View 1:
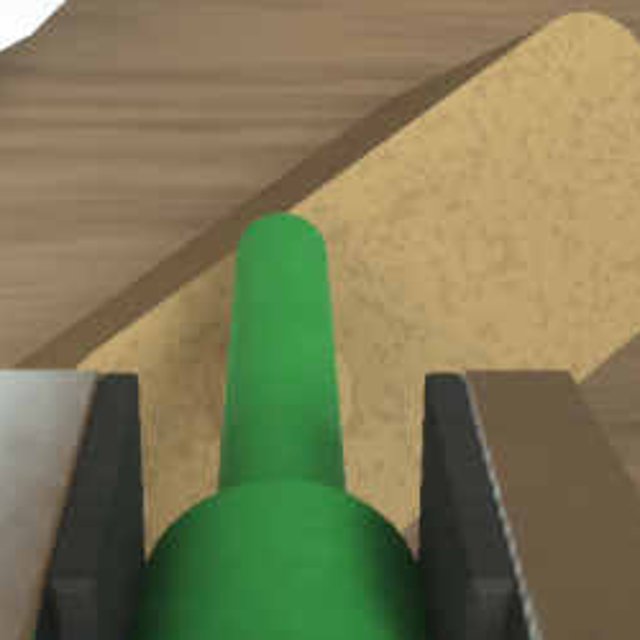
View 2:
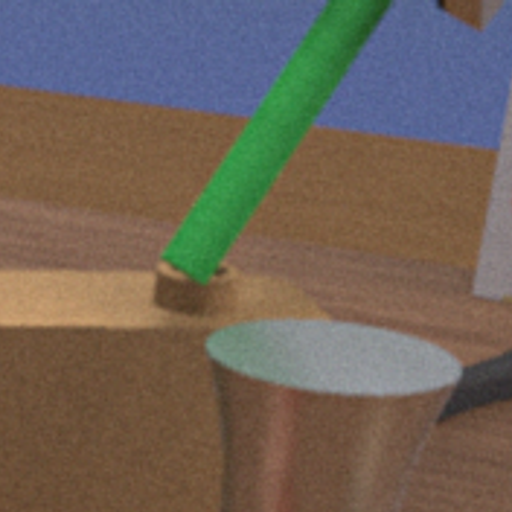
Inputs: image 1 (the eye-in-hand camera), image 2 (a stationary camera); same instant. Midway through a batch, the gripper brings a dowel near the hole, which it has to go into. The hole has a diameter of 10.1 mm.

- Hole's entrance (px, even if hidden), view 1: [291, 392]
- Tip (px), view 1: [281, 256]
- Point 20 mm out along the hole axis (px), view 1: [374, 387]
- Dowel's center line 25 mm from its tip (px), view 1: [281, 357]
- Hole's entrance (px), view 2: [198, 268]
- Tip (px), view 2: [182, 271]
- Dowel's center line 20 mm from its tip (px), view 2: [251, 166]
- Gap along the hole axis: 2.6 mm
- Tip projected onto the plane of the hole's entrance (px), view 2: [180, 287]
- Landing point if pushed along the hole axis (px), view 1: [272, 259]
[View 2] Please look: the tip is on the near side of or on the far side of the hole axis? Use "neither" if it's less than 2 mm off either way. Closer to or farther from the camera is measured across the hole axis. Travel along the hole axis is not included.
Near side
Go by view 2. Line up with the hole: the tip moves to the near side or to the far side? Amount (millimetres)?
13.3 mm to the far side
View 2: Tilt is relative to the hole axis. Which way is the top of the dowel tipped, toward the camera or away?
away
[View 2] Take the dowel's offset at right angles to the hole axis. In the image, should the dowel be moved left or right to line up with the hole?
Right
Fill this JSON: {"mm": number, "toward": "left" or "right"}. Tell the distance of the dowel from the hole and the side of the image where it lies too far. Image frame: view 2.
{"mm": 2.7, "toward": "left"}
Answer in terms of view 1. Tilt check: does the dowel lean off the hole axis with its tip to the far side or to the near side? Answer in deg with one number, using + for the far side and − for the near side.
25.5
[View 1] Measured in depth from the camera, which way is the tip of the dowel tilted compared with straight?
Away from the camera
